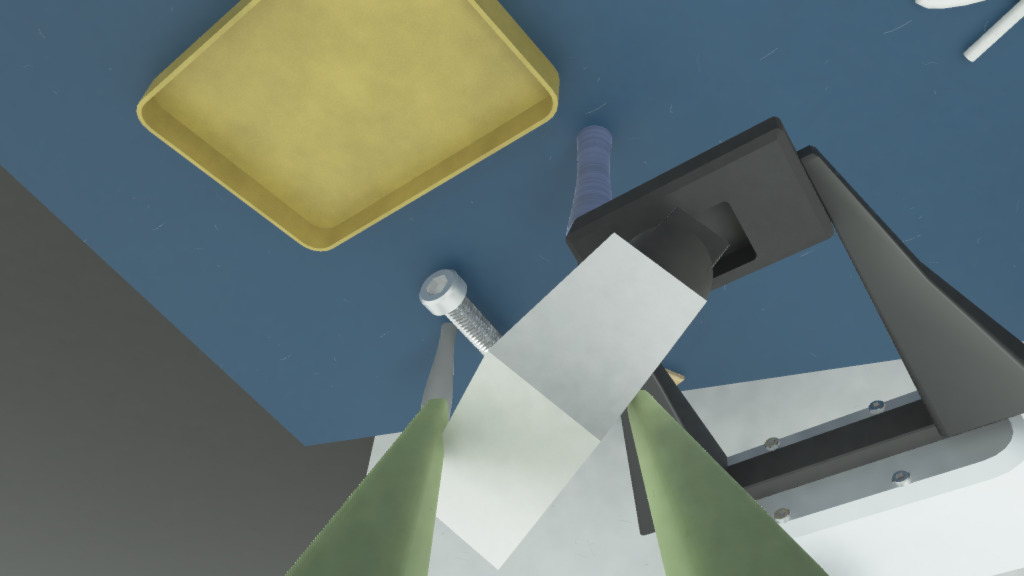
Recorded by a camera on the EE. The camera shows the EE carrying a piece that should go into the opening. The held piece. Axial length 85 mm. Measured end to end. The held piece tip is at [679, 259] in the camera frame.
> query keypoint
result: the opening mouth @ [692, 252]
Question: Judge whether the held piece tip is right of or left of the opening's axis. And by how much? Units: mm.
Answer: 3.1 mm left
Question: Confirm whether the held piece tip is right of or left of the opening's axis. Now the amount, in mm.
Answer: 3.1 mm left
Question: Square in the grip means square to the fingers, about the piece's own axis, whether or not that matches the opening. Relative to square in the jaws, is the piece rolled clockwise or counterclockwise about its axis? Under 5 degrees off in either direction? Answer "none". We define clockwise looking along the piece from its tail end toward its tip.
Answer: Clockwise
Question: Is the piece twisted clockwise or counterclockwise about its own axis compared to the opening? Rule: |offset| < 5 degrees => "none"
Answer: Counterclockwise
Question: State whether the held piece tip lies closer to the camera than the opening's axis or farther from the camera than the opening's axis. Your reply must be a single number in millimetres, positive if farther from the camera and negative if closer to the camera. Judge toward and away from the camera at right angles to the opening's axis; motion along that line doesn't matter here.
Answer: -0.6
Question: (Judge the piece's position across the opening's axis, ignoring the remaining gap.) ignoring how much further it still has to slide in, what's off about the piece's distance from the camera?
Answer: it's too close
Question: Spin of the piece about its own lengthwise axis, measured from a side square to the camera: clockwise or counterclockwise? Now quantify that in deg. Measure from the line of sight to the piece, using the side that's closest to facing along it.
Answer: 5 degrees counterclockwise
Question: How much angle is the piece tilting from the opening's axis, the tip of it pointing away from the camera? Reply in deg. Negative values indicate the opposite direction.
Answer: -8
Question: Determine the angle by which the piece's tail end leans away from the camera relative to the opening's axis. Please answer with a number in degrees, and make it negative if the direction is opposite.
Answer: +8
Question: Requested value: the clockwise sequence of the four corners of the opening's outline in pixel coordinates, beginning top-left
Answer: [629, 247], [727, 199], [758, 258], [661, 301]
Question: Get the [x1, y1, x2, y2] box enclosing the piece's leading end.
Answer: [633, 206, 729, 308]
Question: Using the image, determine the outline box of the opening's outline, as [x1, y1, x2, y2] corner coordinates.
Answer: [629, 199, 758, 301]
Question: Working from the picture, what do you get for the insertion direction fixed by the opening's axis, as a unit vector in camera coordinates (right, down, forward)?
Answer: [0.23, -0.39, 0.89]
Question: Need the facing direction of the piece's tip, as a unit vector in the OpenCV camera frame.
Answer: [0.53, -0.46, 0.72]
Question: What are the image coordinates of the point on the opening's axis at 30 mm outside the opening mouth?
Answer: [688, 299]
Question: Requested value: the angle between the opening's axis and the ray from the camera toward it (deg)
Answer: 21
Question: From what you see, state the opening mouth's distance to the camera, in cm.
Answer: 21.3 cm
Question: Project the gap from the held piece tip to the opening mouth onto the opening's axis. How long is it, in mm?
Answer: 7.4 mm
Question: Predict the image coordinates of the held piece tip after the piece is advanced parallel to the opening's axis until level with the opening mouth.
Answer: [680, 248]
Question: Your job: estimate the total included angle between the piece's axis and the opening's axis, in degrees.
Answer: 20
